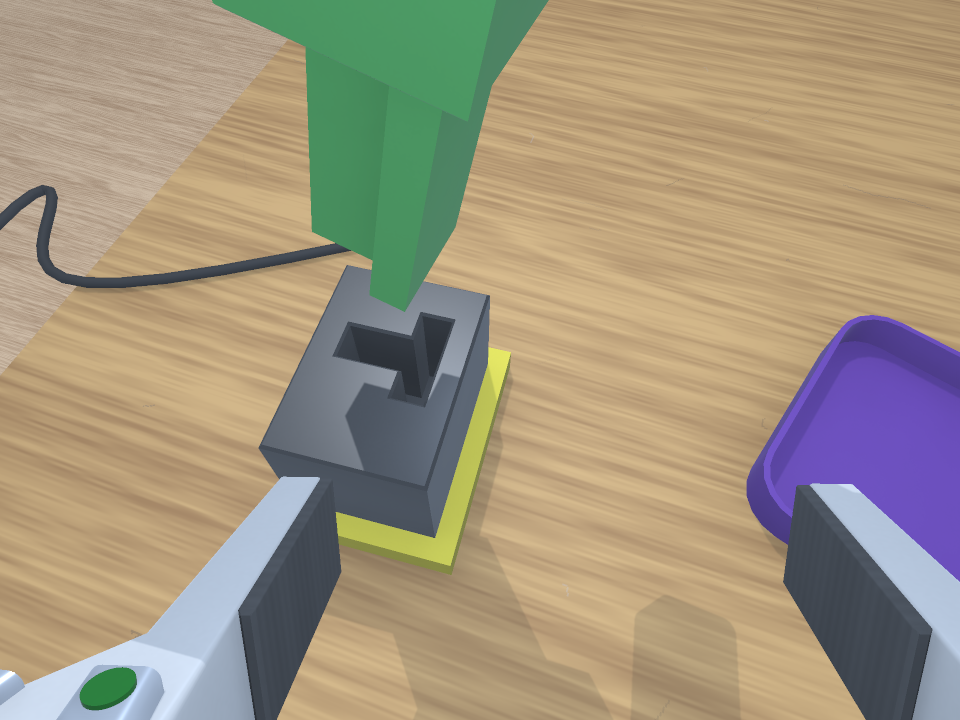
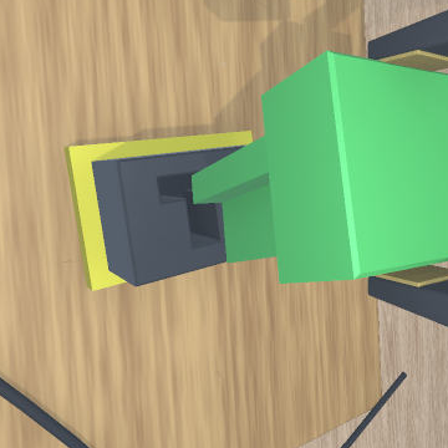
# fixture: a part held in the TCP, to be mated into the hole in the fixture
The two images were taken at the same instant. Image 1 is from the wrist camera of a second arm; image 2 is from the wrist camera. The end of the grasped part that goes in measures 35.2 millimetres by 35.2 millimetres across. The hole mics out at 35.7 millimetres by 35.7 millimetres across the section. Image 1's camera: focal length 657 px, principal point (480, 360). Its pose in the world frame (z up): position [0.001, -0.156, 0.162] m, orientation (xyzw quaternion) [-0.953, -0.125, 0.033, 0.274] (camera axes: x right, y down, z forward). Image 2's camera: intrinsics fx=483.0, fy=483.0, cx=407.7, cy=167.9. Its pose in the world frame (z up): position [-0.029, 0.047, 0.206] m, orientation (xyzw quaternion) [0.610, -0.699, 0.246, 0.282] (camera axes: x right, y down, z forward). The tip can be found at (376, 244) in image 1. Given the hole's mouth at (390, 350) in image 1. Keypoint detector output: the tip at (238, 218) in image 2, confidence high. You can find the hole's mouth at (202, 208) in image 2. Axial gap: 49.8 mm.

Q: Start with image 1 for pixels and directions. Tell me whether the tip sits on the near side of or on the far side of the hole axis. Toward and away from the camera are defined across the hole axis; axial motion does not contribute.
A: far side
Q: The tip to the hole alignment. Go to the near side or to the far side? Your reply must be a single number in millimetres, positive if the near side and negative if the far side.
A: 4.3
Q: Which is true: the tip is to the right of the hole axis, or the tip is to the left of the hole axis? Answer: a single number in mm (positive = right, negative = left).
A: 2.3
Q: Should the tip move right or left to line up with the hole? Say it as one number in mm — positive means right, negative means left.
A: -2.3
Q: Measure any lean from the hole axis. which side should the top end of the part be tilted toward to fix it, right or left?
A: left
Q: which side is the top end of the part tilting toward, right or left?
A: right
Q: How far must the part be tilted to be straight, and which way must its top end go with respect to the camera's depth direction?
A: 6 degrees, top end away from the camera
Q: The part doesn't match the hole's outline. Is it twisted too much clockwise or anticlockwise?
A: clockwise
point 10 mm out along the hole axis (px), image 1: (386, 334)
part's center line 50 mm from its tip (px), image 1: (390, 109)
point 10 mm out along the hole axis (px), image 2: (211, 209)
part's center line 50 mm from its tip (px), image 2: (299, 199)
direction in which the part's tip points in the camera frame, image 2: [-0.67, 0.20, 0.72]
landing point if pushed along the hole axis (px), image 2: (192, 210)
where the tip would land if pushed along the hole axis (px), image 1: (394, 339)
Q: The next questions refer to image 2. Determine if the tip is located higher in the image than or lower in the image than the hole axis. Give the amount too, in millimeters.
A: lower, 1.7 mm
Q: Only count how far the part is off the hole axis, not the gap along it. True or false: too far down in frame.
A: True
